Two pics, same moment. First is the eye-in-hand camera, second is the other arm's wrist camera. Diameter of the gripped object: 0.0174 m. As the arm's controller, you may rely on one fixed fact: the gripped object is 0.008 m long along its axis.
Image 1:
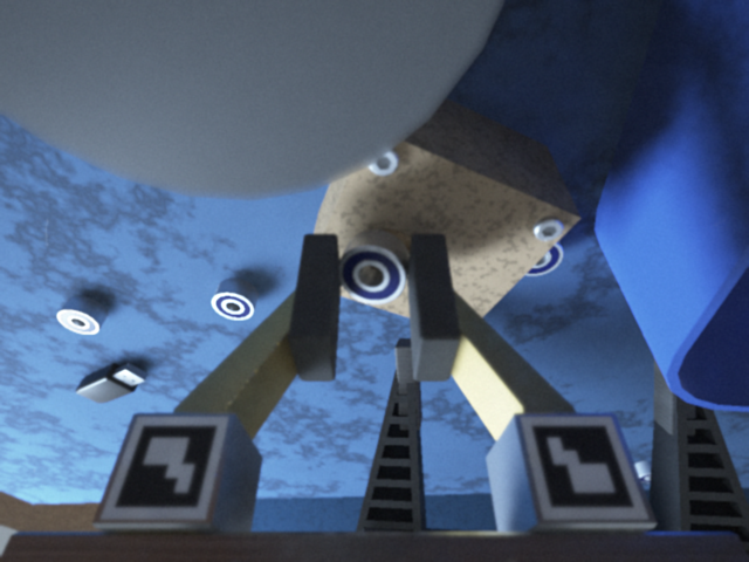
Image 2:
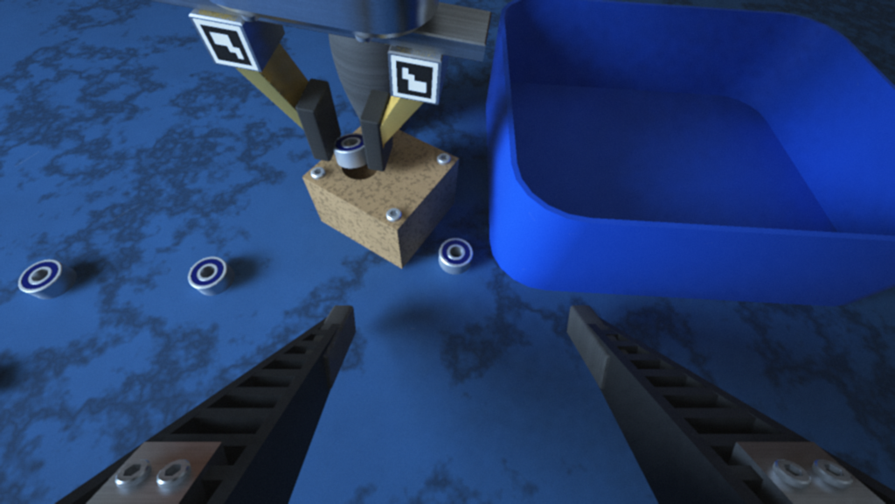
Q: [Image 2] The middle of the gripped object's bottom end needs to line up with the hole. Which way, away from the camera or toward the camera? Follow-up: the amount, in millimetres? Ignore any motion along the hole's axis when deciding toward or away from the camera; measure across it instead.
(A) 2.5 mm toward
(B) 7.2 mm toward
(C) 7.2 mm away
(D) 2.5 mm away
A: A

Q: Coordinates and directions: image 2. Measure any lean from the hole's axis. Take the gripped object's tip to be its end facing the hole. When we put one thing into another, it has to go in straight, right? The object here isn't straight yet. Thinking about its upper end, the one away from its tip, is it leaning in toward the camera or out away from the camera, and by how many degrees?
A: Out away from the camera, 13 degrees.

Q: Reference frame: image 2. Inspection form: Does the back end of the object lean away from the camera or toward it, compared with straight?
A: The back end leans 13° away from the camera.

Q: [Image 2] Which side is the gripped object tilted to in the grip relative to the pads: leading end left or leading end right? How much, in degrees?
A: 10° right
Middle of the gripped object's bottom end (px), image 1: (377, 259)
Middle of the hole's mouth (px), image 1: (387, 255)
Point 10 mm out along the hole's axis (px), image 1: (385, 282)
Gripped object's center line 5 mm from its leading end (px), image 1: (373, 269)
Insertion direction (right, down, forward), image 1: [0.05, -0.72, 0.70]
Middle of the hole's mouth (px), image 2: (360, 165)
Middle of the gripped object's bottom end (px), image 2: (355, 158)
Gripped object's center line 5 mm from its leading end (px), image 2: (352, 148)
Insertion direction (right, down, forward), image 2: [-0.04, 0.51, 0.86]
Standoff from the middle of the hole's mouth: 3.1 mm
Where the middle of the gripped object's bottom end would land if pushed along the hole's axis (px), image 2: (356, 162)
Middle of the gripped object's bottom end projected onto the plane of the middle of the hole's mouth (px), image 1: (377, 251)

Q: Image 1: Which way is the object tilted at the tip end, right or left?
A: Right

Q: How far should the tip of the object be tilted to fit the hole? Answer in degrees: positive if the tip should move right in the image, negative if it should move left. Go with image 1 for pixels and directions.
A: -8°
